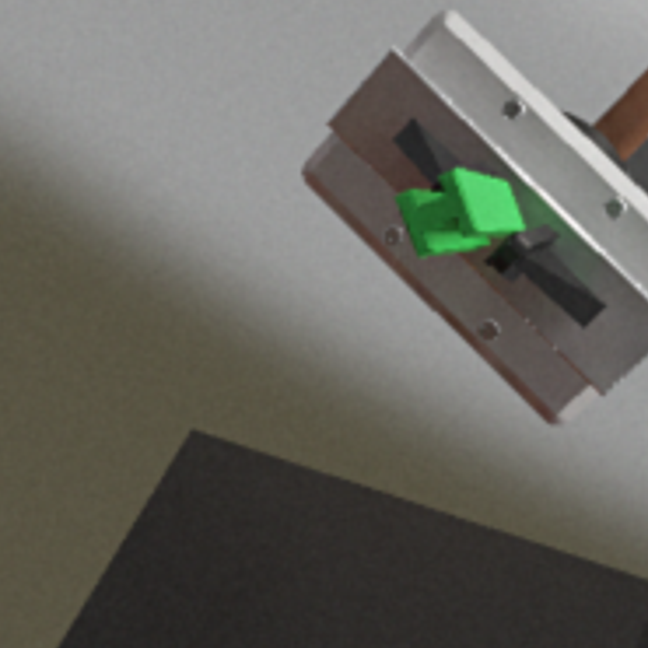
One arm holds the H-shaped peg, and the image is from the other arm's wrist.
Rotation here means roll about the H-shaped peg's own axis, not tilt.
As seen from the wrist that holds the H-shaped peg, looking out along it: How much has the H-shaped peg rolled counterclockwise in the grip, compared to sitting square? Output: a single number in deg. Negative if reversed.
23
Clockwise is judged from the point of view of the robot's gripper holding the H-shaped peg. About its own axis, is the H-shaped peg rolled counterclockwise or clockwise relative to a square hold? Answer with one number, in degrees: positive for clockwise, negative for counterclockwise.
-23
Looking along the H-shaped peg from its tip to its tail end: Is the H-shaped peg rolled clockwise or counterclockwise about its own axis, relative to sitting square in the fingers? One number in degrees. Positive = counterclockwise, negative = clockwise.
-23
